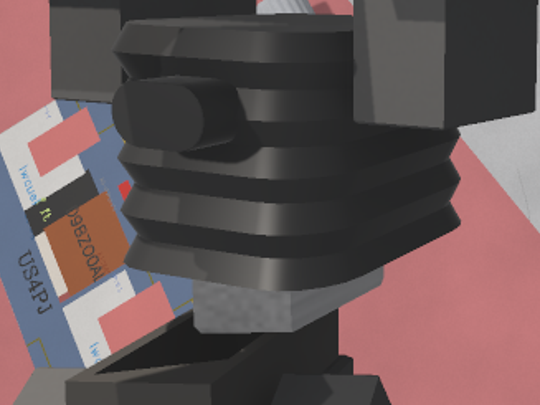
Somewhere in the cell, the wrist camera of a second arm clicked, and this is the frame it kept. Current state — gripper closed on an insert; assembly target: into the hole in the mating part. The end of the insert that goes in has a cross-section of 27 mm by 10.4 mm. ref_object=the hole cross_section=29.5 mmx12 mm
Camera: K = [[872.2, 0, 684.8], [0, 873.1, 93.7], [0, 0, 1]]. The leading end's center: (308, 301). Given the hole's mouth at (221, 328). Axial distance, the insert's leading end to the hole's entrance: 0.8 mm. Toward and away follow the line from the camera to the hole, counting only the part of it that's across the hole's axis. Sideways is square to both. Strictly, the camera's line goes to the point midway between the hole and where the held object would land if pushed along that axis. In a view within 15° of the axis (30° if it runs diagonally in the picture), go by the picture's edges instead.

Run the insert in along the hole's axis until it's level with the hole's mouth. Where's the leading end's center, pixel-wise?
(308, 307)

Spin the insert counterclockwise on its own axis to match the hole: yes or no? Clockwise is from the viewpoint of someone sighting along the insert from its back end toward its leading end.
Yes

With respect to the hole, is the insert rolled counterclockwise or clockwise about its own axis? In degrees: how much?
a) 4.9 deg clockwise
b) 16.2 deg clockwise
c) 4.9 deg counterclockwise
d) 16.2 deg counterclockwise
b

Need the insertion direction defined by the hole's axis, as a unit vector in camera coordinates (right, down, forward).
[-0.02, 1.00, 0.08]

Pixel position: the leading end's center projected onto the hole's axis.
(221, 321)

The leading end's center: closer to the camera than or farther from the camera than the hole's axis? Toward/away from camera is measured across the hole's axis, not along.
Farther

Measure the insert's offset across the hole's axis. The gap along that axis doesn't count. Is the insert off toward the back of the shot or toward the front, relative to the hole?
Toward the back

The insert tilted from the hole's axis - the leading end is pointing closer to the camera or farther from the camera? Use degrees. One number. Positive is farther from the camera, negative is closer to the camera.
3.0

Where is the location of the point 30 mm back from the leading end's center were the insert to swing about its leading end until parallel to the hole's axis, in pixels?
(304, 77)

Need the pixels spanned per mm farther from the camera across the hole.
2.6

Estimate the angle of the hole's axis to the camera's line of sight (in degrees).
71.9 deg

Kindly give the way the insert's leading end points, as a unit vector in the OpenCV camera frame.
[-0.03, 0.99, 0.14]
